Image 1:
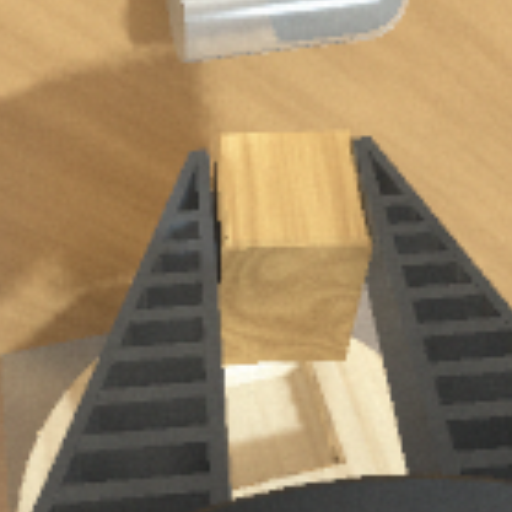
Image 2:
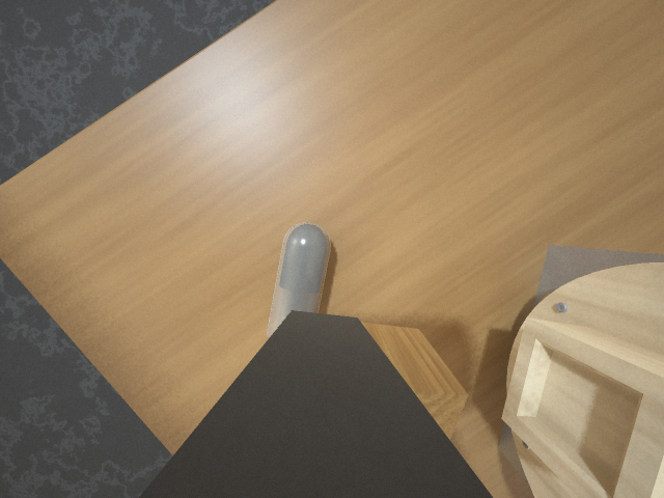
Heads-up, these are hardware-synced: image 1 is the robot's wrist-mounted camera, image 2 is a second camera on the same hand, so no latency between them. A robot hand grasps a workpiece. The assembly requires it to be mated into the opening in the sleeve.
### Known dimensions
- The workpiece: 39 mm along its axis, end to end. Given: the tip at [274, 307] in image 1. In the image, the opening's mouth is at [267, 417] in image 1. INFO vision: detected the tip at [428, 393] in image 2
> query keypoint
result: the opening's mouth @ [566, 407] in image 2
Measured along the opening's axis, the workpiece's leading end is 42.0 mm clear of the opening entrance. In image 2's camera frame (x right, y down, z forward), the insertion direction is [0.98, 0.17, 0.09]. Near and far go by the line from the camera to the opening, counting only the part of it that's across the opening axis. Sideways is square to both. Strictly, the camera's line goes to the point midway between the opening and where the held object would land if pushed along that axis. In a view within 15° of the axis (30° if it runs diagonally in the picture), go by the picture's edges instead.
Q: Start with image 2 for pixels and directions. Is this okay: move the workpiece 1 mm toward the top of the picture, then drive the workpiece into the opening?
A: Not yet. Tilt the workpiece's tail end 2° toward the top of the picture and 4° to the far side, pivoting on its tip. Twist it 10° counterclockwise, as seen from its tail end. Then make that move, and slide it straight in.
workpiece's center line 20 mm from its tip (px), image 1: [282, 247]
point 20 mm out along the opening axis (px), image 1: [271, 367]
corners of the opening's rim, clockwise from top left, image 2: [538, 343], [635, 395], [606, 495], [519, 415]
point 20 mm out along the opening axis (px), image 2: [502, 399]
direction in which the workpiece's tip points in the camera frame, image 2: [0.97, 0.16, 0.16]
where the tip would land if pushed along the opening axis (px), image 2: [568, 410]
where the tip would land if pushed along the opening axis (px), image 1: [265, 420]

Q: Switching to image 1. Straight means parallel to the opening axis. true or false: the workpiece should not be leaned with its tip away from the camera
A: true

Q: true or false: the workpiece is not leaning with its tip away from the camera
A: false

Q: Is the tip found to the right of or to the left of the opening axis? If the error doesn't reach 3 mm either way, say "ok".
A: ok
